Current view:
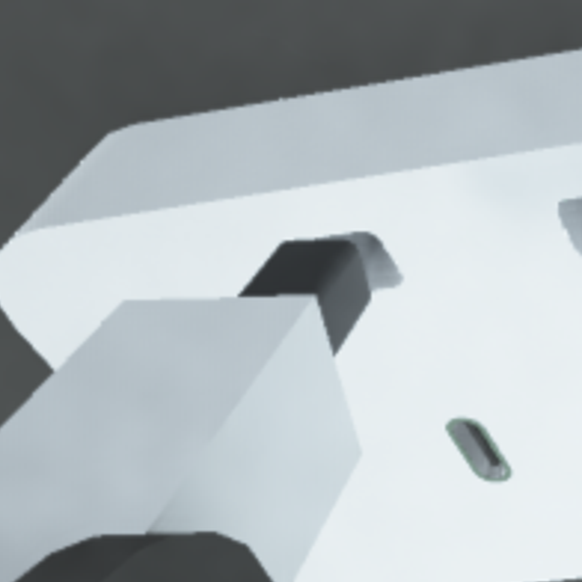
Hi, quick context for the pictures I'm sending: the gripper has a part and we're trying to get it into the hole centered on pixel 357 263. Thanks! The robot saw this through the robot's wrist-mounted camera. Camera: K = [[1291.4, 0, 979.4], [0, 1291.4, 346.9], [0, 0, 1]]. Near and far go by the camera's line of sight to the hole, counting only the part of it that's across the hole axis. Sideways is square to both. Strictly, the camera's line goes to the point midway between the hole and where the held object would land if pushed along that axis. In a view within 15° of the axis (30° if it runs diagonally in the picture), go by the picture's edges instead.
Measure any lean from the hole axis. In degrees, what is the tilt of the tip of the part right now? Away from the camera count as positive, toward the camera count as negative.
+11°
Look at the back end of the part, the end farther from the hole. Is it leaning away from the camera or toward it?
Toward it
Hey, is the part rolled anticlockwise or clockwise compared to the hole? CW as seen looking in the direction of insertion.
Clockwise
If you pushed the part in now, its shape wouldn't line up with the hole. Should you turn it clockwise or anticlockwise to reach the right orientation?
Turn it anticlockwise.
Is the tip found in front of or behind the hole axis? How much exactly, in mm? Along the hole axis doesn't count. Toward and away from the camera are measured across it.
In front, 10.5 mm
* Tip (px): [326, 272]
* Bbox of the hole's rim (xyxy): [305, 229, 408, 295]
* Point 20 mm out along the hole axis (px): [267, 419]
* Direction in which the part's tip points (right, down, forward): [-0.08, -0.53, 0.84]
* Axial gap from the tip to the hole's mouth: 12.8 mm
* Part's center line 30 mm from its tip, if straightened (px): [142, 576]
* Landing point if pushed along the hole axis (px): [382, 179]
